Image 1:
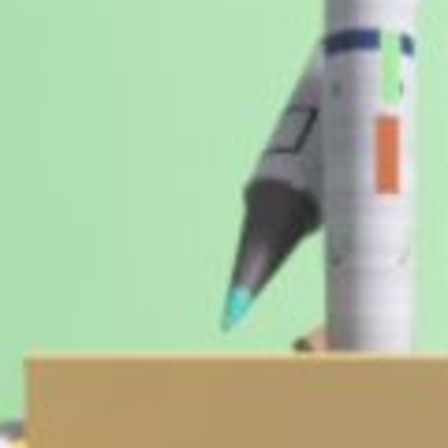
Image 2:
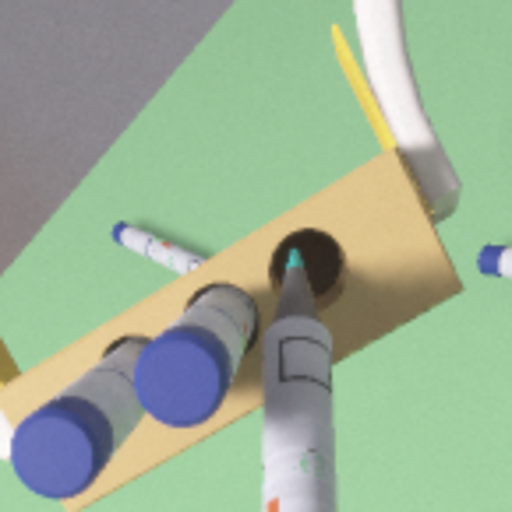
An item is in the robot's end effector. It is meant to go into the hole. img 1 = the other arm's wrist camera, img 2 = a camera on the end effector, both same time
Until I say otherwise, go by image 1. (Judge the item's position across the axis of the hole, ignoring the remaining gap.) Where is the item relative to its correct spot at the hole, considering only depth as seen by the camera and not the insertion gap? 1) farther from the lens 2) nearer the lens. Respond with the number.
2

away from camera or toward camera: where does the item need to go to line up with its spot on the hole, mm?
away from camera, 4 mm

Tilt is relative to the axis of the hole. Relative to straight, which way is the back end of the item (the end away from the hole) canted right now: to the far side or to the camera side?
Far side

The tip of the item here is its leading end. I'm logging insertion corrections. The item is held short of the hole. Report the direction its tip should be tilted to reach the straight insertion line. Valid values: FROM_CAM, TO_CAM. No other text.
FROM_CAM

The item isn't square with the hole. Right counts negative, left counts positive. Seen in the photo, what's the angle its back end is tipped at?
-21°

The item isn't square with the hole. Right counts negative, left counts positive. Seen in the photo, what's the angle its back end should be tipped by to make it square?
21°
